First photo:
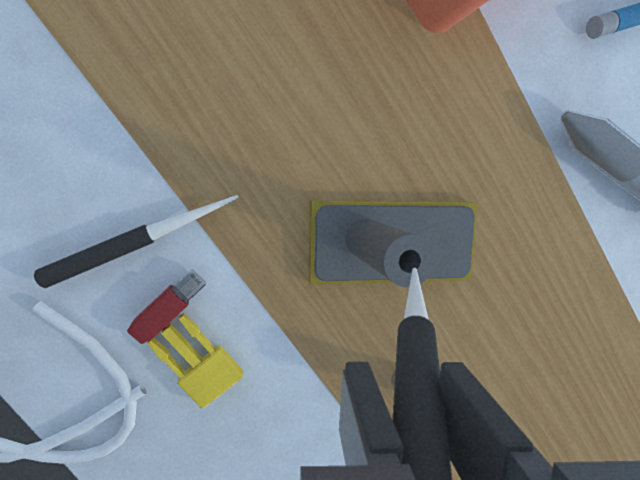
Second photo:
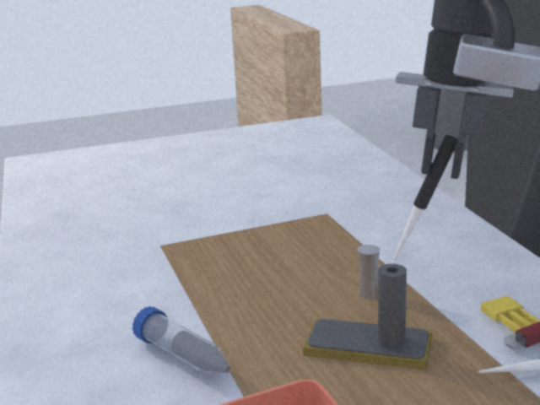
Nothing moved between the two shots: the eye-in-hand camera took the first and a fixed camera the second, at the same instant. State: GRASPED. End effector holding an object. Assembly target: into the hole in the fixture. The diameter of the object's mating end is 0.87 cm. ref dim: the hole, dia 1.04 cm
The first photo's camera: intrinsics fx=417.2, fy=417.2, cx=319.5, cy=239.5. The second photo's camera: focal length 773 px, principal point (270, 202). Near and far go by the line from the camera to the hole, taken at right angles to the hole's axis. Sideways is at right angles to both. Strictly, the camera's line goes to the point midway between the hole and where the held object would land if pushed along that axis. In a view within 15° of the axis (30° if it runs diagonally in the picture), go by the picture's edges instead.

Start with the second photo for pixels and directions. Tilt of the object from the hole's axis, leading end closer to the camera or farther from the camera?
Closer

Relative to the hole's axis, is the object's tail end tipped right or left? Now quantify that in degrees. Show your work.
Leading end at (393, 262)
50 mm back along its center line: (418, 209)
If it were straight, that would be at (393, 206)
The difference has a component of 24.6 px right
At about 1.26 px/mm, that's 24.6 / 1.26 = 19.5 mm
Its tail end leans asin(19.5 / 50) = 23° that way, so its leading end points left
Answer: Right, 23°

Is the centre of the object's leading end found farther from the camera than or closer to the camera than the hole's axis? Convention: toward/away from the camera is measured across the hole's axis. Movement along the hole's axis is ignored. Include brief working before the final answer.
The second photo: leading end at (393, 262), hole at (392, 270)
The first photo: leading end at (414, 269), hole at (409, 261)
Let g be the gap along the axis, d the offset away from the second photo's camera, and s the offset to the right in the second photo
s ≈ 0.4 mm
In the second photo it looks 6.3 mm out along the axis: 0.89 g + 0.46 d = 6.3
In the first photo it looks 2.4 mm across the axis (down is positive): 0.83 d + 0.55 s = 2.4
Solving: g = 5.7 mm, d = 2.6 mm
Answer: Farther
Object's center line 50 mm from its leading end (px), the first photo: (416, 326)
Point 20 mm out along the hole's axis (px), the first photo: (430, 271)
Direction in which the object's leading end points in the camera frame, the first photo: [0.20, -0.29, 0.94]
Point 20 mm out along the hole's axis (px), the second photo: (392, 248)
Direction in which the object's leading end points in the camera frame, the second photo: [-0.36, 0.88, 0.31]
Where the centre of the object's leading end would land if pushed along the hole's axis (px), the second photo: (393, 268)
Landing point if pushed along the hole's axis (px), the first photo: (409, 267)

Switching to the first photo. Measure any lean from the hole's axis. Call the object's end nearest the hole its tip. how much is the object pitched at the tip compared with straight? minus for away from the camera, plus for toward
-16°

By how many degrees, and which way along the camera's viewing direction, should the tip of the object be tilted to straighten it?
16° toward the camera

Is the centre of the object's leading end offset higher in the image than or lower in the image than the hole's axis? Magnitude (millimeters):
Lower, 2.3 mm

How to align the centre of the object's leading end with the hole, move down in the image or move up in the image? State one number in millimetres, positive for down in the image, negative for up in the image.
-2.3
